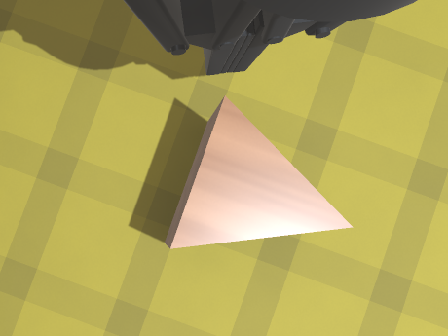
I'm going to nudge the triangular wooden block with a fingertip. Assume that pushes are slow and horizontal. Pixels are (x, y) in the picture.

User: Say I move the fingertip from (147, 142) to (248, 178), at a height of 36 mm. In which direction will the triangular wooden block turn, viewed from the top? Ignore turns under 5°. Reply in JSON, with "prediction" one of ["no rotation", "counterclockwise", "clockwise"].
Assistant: {"prediction": "clockwise"}
